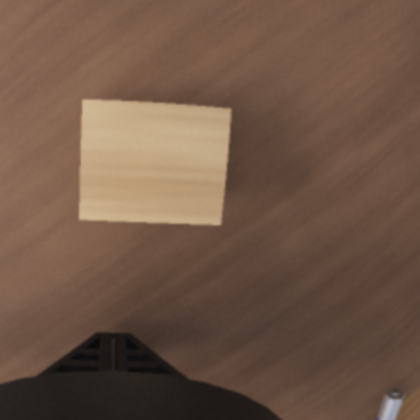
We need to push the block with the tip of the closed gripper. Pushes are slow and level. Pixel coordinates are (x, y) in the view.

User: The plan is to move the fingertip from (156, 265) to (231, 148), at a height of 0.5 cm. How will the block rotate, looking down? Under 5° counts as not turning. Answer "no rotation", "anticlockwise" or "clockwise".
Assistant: anticlockwise

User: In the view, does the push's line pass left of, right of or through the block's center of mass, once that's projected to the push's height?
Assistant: Right of it

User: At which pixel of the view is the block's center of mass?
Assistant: (150, 157)
